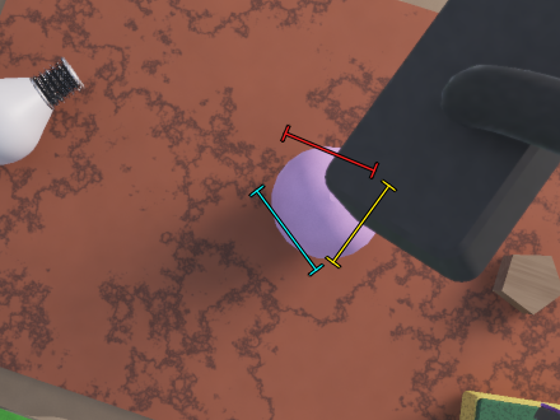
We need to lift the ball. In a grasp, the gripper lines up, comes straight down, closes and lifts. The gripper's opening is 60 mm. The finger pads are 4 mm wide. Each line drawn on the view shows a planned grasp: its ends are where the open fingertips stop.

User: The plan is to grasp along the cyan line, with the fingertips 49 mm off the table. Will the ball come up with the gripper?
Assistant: No
